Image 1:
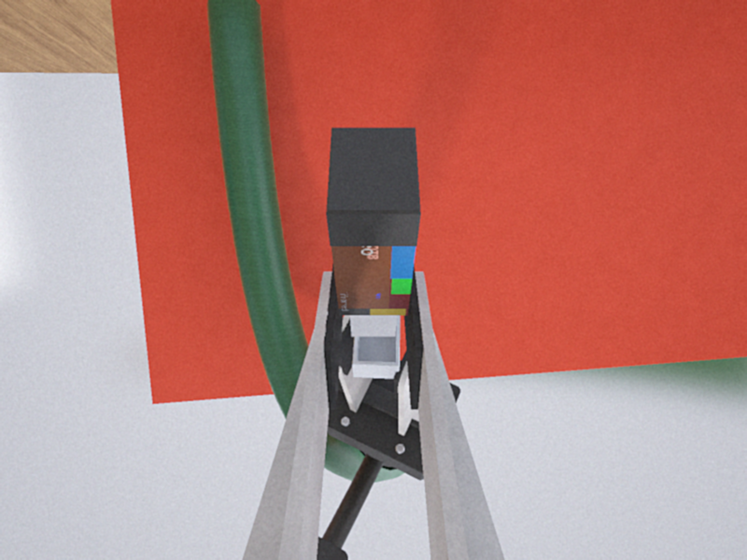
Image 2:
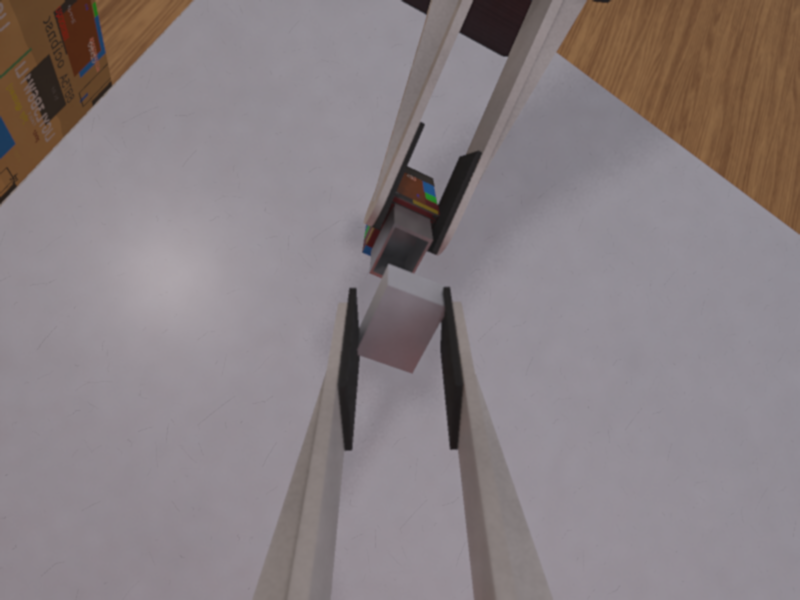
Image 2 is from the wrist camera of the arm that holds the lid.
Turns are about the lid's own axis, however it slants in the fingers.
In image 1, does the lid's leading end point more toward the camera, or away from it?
toward
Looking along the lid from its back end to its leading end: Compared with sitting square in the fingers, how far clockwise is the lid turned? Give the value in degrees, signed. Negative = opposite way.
23.6
